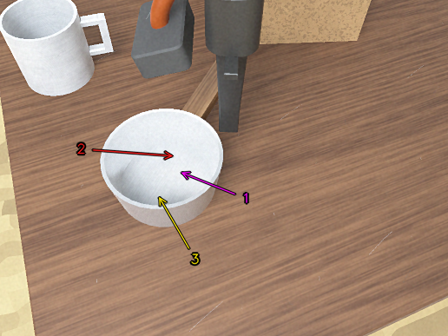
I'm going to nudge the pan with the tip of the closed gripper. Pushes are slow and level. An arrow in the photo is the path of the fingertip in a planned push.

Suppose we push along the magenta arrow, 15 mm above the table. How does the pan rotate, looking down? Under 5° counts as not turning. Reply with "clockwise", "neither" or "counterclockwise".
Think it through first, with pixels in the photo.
The push goes from (234, 194) to (182, 172).
In the photo, it goes mostly left.
The center of mass is at (169, 165).
The push's line passes through the center of mass.
Pushing left, through the center of mass, slides it with almost no turn.
Answer: neither
